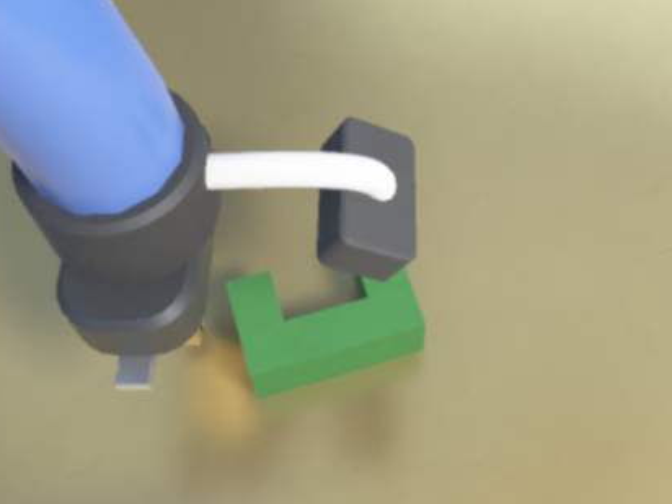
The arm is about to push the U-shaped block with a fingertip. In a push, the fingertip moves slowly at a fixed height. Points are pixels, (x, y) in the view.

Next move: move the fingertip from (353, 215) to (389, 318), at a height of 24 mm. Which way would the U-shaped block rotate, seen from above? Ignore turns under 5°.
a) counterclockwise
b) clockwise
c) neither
b
